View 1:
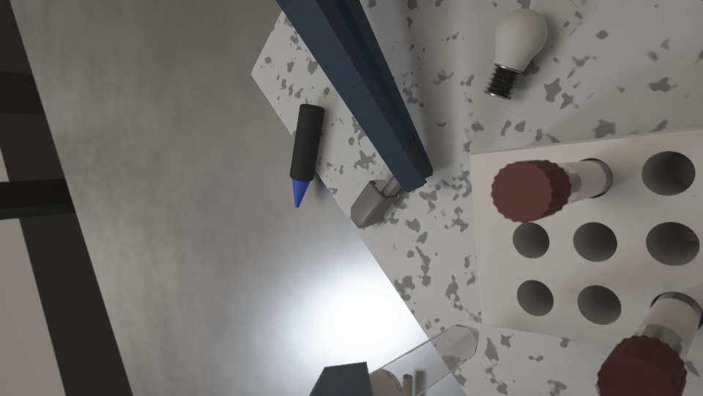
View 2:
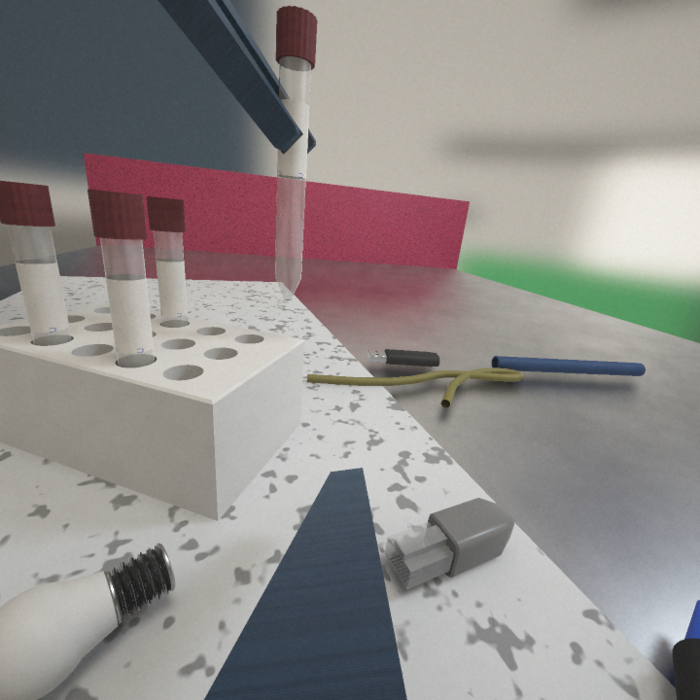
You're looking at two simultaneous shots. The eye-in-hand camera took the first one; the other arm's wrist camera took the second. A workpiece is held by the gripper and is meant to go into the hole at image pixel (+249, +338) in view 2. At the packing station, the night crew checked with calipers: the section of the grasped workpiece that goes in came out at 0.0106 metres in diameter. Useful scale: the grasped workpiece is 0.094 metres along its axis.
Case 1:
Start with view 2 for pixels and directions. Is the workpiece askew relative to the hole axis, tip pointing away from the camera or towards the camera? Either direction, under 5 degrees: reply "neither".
neither
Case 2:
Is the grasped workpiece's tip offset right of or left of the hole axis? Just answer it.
right
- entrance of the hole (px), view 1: (534, 298)
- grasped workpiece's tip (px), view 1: (475, 332)
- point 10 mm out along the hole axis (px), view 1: (522, 306)
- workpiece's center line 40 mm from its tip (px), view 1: (402, 380)
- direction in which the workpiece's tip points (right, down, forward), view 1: [0.67, -0.09, 0.74]
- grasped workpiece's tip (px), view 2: (287, 299)
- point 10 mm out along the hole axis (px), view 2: (249, 316)
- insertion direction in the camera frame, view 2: [-0.09, 0.94, 0.34]
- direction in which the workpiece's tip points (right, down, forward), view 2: [-0.09, 0.94, 0.34]
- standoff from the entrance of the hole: 17 mm
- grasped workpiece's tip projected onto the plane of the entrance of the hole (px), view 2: (286, 339)
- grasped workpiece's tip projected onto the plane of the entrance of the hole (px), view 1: (499, 316)
